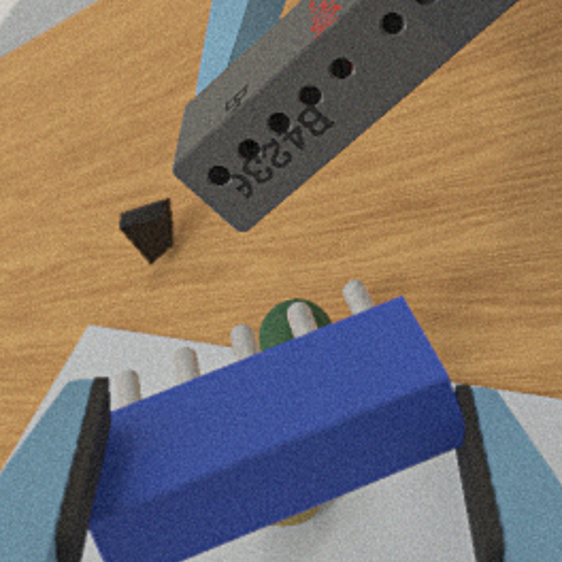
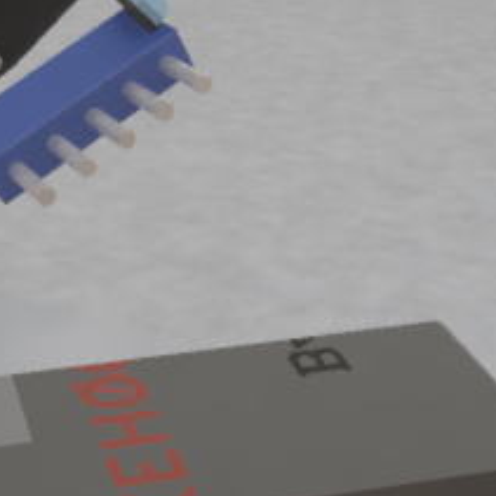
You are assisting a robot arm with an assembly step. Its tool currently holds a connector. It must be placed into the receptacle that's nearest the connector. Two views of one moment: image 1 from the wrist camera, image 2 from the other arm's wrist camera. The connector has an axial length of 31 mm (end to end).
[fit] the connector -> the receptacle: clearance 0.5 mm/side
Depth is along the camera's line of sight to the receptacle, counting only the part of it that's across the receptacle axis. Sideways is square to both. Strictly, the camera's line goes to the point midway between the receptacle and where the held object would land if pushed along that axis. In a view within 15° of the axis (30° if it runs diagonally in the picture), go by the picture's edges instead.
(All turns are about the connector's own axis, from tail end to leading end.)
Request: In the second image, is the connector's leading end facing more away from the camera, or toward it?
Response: Toward
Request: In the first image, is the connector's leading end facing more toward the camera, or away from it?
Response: Away
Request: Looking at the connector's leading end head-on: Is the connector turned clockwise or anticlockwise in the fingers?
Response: Clockwise
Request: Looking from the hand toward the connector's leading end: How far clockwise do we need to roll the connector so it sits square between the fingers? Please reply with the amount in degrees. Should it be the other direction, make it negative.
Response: 19
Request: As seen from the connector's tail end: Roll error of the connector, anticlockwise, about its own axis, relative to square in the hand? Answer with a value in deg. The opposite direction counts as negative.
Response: 19
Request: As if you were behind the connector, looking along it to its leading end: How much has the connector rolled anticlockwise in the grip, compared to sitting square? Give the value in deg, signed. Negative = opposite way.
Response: 19
